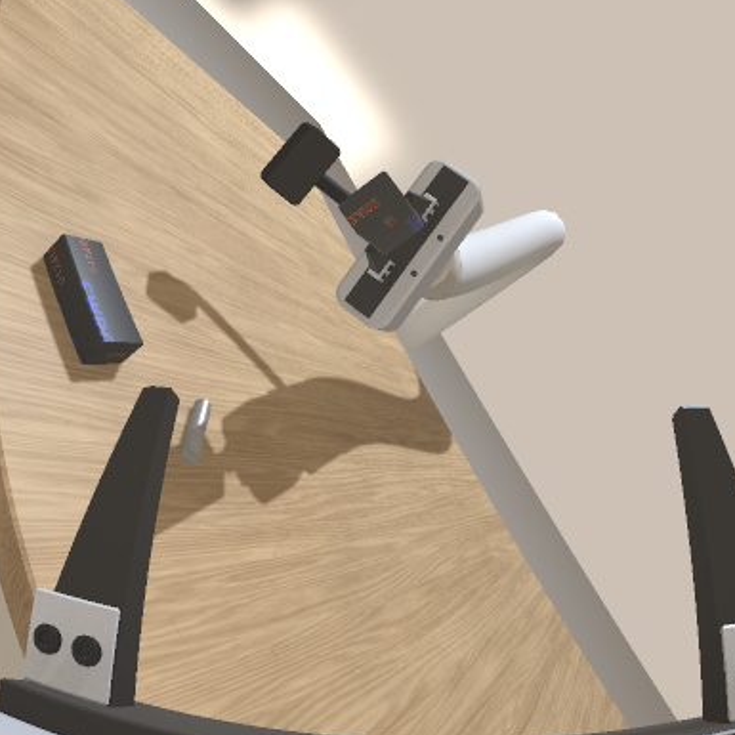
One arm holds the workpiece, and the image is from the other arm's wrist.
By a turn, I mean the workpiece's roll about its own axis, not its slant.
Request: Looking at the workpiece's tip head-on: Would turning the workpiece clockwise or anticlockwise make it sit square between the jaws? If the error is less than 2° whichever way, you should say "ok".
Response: Anticlockwise
